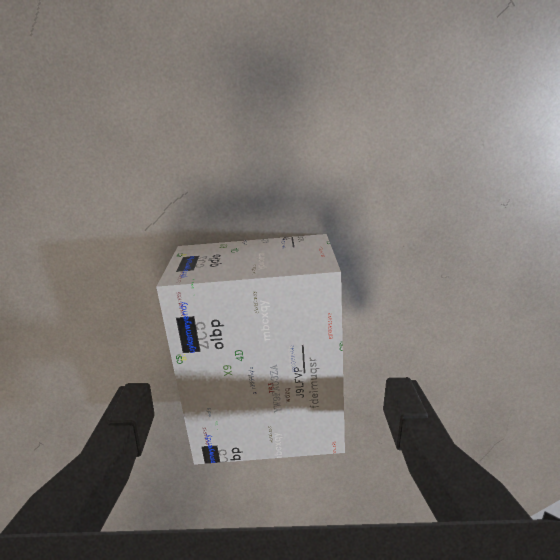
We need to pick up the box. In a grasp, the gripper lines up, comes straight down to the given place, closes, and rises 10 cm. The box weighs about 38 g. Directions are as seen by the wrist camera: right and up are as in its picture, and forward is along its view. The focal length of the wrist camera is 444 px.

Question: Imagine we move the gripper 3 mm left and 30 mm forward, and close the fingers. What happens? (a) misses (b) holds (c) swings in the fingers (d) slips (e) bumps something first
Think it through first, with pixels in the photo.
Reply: Open fingertips: [165, 380] and [359, 375]
Their height above the table: 10 mm
Way in: clear.
The fingers overlap it by 27 mm from their tips.
Width at the pads: 56 mm
Once gripped, the pads press on it head-on.
Weight: about 38 g
Center of mass: [260, 348], 20 mm horizontally from the middle of where it's gripped
The pads can hold that.
Answer: b

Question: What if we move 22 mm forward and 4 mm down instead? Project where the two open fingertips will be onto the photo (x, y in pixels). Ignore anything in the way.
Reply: [168, 395] and [371, 391]
